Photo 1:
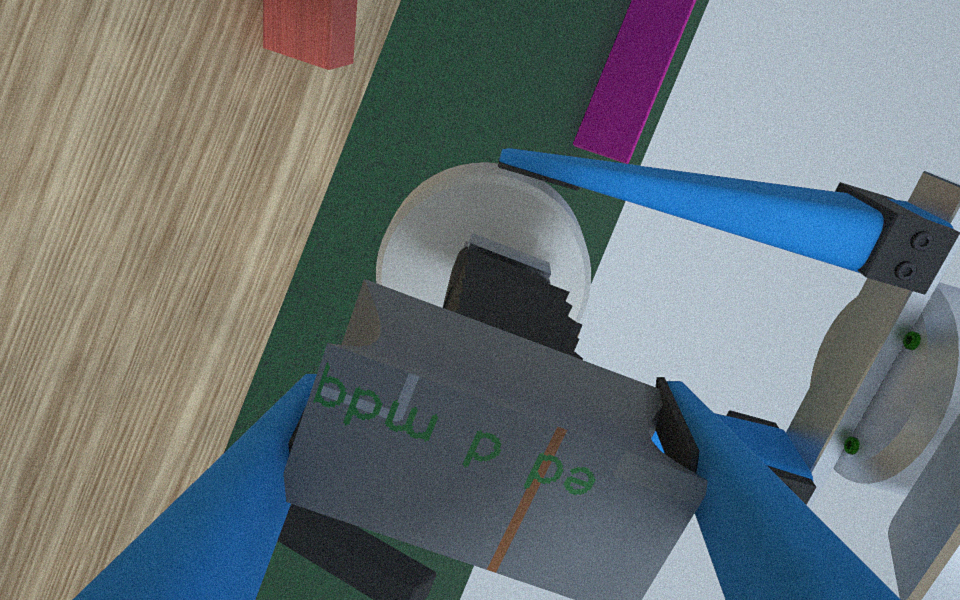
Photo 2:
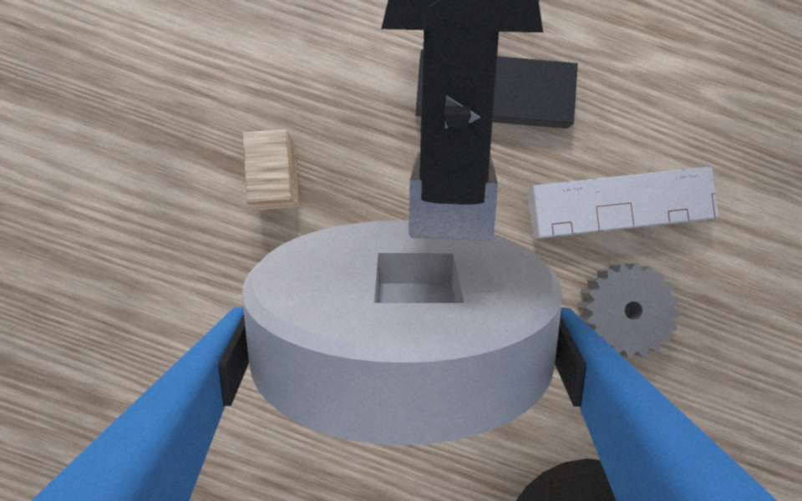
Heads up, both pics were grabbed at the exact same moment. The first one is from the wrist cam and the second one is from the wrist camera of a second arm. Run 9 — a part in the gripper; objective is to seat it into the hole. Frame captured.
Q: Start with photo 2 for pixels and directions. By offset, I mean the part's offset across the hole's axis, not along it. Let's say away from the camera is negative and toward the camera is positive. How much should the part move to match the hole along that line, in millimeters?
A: +0.9 mm
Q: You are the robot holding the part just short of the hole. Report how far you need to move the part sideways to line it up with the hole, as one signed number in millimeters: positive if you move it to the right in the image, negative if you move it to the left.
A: -5.6 mm
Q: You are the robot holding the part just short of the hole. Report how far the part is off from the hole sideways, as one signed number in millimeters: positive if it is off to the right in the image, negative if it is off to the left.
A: +5.6 mm
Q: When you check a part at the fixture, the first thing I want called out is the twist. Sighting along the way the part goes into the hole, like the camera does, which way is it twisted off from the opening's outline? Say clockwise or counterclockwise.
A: clockwise
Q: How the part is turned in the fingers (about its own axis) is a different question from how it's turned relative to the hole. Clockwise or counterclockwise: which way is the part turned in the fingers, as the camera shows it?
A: clockwise
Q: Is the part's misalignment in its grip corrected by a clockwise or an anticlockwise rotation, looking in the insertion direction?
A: Anticlockwise
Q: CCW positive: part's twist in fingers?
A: -20.4°
